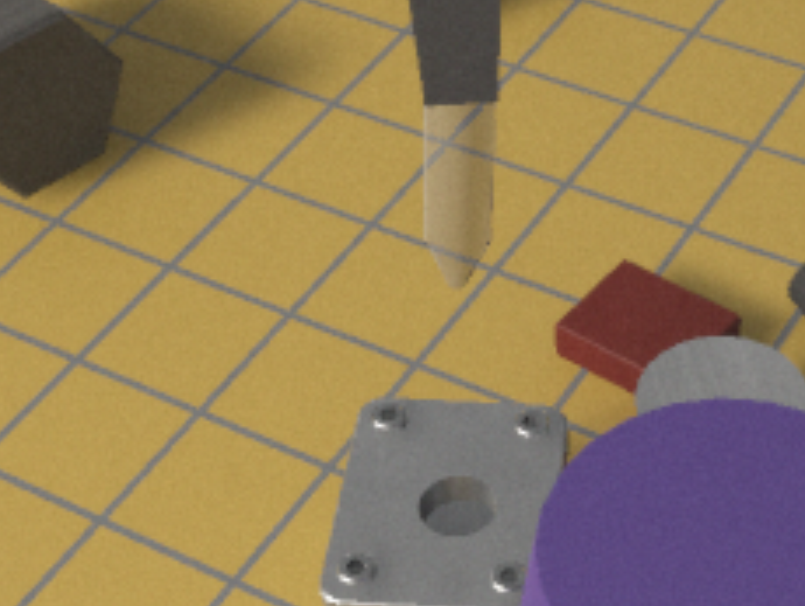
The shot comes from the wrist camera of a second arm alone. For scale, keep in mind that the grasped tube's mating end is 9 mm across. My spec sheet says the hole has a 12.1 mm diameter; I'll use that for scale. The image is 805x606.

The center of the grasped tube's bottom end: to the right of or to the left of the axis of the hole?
right
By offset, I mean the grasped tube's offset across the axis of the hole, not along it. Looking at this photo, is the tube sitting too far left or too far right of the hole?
It's sitting too far right.
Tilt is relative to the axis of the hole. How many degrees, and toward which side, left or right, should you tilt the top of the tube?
5.9 degrees, left
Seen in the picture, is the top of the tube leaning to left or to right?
right
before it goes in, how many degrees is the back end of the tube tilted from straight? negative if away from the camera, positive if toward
-4.1°
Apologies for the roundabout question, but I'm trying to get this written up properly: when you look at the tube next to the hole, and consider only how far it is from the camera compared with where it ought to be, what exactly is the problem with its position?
It's too far from the camera
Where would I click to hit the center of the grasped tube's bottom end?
(457, 284)
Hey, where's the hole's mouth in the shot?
(458, 505)
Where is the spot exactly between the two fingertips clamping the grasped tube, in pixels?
(457, 55)
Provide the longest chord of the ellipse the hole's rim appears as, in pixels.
79
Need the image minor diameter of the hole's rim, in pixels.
60
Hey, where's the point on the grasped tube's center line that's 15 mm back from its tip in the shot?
(458, 191)
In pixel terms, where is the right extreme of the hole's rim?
(497, 501)
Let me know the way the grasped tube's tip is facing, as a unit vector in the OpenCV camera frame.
[-0.07, 0.67, 0.74]
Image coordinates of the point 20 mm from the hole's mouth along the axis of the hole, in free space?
(446, 417)
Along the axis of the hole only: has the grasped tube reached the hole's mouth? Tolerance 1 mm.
no
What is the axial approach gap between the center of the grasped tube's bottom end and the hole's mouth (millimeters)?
41
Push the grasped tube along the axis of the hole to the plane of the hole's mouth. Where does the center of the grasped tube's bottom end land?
(479, 481)
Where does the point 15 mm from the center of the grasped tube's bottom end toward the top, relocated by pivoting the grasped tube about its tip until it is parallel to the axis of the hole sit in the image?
(447, 197)
